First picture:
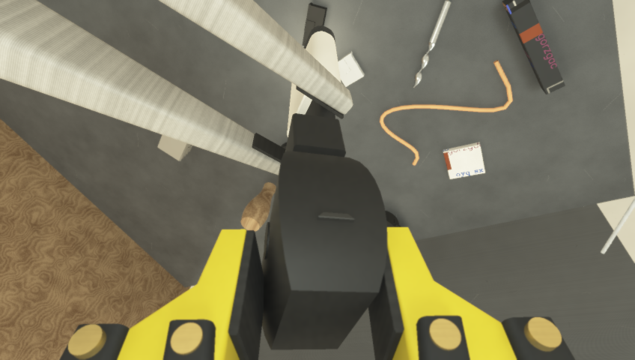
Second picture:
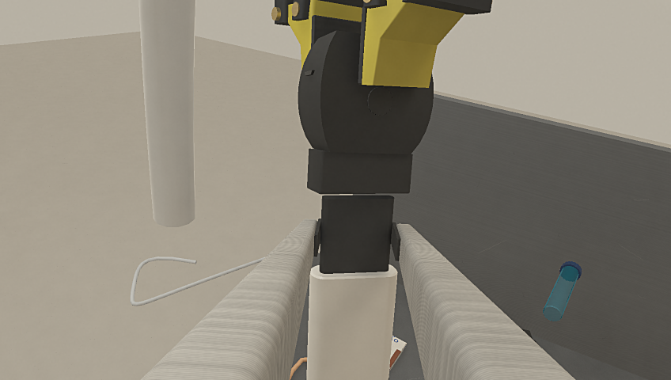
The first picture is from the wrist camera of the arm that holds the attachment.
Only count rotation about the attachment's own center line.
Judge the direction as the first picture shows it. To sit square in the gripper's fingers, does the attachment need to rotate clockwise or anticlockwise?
anticlockwise

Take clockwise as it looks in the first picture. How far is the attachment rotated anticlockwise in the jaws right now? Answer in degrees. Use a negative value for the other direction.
-13
